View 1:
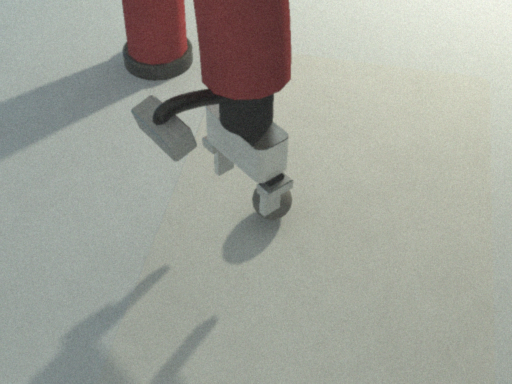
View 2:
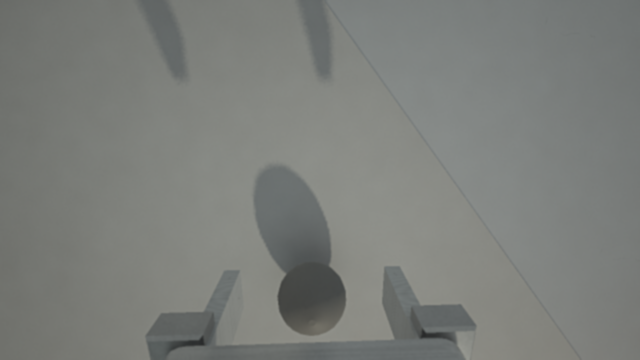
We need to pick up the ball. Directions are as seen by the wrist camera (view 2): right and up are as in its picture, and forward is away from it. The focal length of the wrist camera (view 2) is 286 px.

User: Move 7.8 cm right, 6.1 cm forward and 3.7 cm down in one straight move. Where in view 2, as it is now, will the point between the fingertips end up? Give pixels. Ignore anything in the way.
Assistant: (431, 306)

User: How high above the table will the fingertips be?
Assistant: 0.9 cm

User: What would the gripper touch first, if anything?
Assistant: The ball

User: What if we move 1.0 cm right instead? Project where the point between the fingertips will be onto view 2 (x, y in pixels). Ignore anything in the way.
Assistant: (335, 285)

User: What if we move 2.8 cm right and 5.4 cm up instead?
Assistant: (373, 166)
